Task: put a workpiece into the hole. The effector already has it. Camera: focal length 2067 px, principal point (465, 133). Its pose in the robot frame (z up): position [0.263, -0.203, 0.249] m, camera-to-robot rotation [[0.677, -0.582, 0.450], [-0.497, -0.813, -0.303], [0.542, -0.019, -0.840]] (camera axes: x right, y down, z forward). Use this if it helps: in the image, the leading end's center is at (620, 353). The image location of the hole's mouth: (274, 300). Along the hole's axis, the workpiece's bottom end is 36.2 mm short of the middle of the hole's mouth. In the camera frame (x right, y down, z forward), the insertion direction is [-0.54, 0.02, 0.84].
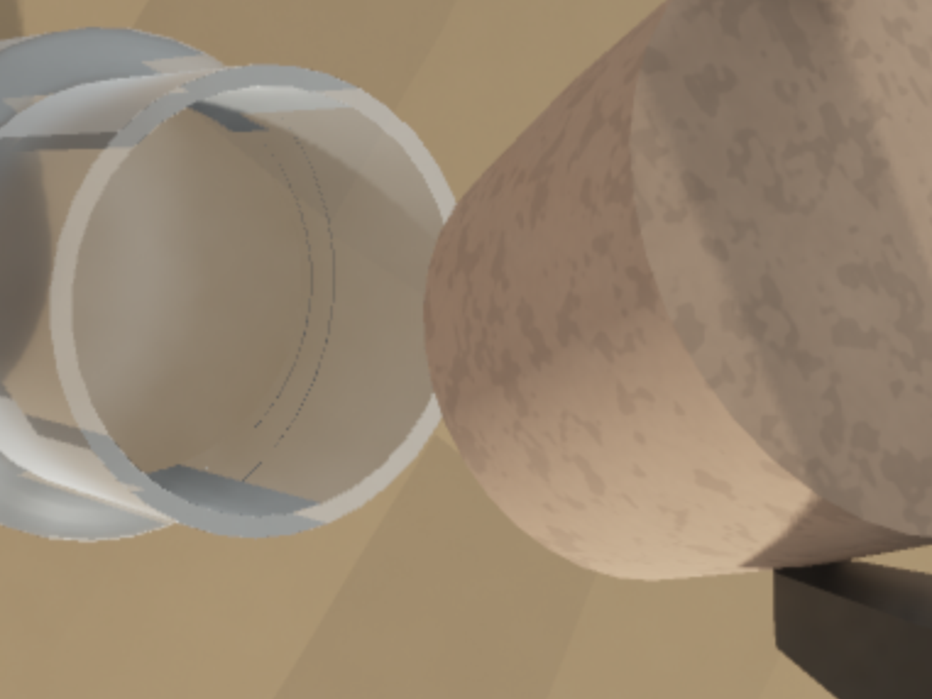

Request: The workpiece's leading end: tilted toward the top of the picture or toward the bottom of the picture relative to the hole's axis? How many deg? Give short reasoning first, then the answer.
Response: Leading end at (620, 353)
20 mm back along its center line: (816, 258)
If it were straight, that would be at (833, 378)
The difference has a component of 116.6 px toward the top of the picture
At about 17.56 px/mm, that's 116.6 / 17.56 = 6.6 mm
Its rear end leans asin(6.6 / 20) = 19° that way, so its leading end points toward the bottom of the picture
=> down, 19°
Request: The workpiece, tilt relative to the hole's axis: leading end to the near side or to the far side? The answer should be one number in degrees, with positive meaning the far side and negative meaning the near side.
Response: 3
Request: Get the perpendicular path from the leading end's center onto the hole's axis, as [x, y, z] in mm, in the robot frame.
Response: [-4.0, 5.3, 0.0]
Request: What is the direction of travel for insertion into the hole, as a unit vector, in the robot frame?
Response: [0.00, 0.00, -1.00]
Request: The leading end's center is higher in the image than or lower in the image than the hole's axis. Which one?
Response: lower
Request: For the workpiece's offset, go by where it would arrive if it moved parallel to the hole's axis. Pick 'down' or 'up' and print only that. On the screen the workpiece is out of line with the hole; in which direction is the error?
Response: down
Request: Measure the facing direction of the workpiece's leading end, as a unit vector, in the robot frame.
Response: [-0.19, -0.28, -0.94]
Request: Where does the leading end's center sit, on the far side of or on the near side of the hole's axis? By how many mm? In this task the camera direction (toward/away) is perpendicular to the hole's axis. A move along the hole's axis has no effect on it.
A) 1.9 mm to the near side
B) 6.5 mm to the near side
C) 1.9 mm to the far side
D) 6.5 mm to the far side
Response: D
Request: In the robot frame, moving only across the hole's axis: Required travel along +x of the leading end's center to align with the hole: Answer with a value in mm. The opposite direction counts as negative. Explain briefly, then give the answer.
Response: Move toward the bottom of the picture ≈ -1.0 mm, along [-0.69, -0.72, 0.00]
Move to the far side ≈ -6.5 mm, along [0.72, -0.69, 0.00]
x: -1.0 × -0.69 + -6.5 × 0.72 = -4.0 mm
=> -4.0
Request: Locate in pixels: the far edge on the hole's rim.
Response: (453, 320)
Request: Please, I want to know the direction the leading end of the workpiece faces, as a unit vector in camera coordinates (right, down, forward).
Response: [-0.50, 0.35, 0.79]
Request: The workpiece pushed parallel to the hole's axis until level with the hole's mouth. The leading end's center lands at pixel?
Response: (345, 321)
